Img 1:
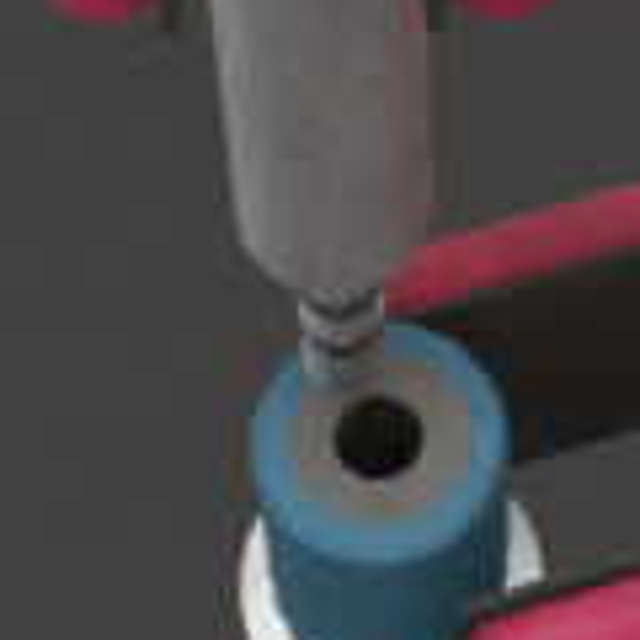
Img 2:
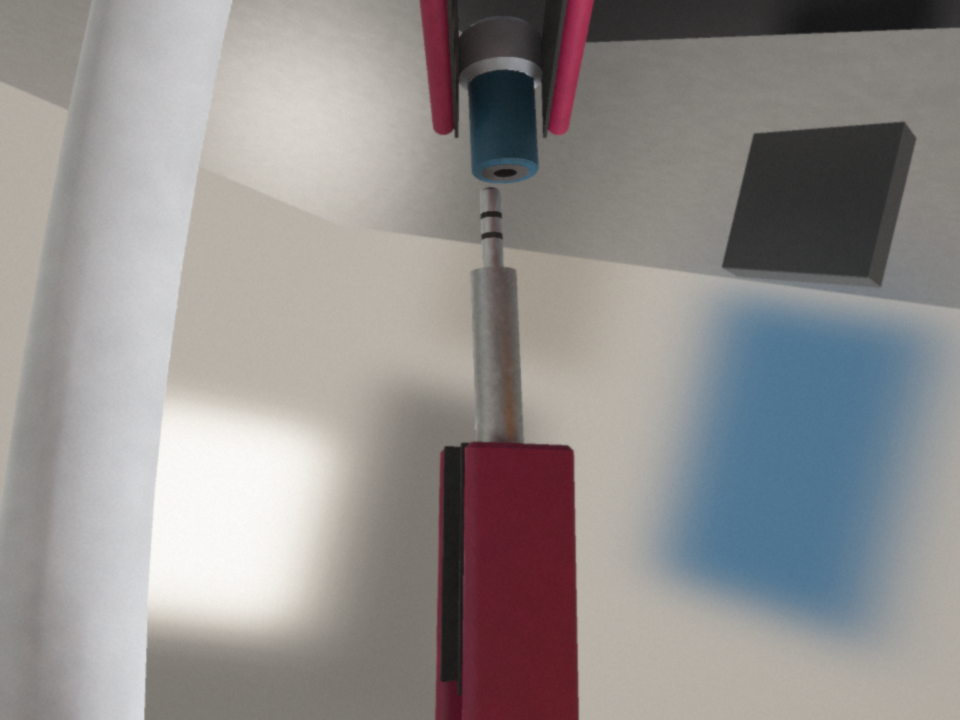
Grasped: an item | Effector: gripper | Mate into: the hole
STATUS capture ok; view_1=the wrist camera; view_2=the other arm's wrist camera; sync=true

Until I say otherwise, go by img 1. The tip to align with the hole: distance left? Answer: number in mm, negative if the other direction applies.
-1

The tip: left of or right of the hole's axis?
left

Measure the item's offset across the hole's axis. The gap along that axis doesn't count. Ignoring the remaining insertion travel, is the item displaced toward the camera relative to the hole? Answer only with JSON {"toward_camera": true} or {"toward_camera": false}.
{"toward_camera": false}

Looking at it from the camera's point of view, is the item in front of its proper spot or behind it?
behind

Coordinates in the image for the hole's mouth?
(378, 438)

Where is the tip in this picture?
(345, 363)

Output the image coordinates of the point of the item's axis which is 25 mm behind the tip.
(323, 57)

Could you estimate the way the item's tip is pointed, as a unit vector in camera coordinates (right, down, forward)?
[0.07, 0.22, 0.97]

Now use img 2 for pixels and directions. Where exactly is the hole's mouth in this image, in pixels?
(505, 172)

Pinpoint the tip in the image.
(490, 189)

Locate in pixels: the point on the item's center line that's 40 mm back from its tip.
(499, 430)

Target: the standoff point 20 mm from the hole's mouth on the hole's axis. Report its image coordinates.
(510, 291)

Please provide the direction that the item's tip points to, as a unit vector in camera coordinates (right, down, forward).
[-0.04, -0.99, 0.11]

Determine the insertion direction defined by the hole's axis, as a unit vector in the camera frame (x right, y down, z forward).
[-0.04, -0.99, 0.09]

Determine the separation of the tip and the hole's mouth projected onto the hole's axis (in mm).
3 mm

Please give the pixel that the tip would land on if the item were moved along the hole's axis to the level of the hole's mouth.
(489, 174)

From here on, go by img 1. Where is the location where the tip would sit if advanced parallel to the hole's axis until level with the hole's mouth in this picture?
(348, 389)

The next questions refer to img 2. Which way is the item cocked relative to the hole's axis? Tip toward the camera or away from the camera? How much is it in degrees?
away, 0.9°
